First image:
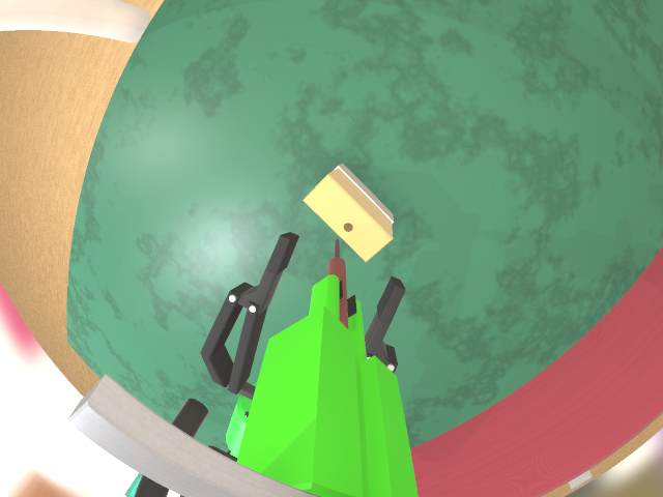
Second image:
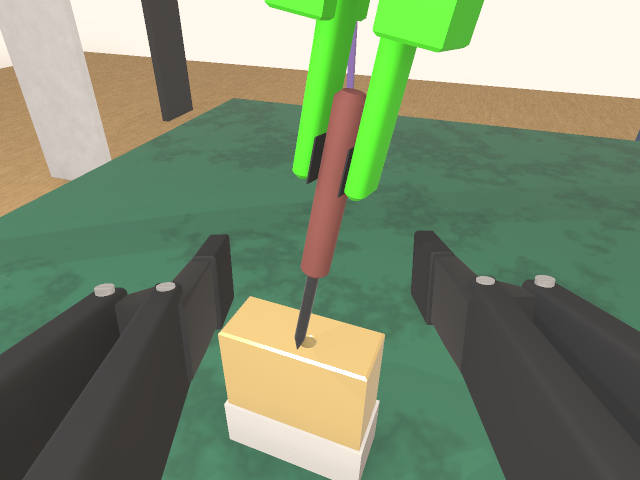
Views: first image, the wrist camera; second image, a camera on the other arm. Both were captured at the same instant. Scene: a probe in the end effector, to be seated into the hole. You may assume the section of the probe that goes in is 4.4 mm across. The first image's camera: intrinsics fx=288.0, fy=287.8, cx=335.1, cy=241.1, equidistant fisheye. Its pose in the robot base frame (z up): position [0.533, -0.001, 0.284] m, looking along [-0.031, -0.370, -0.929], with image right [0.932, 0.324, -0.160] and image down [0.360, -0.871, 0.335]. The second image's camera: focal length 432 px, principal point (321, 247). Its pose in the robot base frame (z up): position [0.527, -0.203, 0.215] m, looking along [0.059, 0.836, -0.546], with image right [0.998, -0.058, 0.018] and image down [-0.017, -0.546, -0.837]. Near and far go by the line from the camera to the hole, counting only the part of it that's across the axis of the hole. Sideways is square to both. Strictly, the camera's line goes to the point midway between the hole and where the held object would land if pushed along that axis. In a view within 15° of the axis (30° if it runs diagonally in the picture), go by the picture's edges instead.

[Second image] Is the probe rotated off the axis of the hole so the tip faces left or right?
left
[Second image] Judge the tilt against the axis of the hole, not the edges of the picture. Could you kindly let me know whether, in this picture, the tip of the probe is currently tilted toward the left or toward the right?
The tip is tilted toward the left.
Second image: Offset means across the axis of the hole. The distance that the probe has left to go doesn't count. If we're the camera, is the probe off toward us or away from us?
toward us
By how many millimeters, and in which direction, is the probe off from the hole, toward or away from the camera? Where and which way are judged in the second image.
9.6 mm toward the camera
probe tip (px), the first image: (337, 238)
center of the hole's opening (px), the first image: (348, 227)
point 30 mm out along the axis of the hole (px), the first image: (342, 240)
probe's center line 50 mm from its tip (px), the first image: (337, 271)
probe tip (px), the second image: (297, 348)
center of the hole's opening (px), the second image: (307, 341)
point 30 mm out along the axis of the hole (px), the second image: (308, 286)
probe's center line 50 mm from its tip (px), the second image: (319, 248)
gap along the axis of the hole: 5.6 mm
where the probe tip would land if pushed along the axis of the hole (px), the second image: (297, 358)
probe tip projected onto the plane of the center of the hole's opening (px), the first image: (338, 236)
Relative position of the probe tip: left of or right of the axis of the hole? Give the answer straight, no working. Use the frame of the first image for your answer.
left
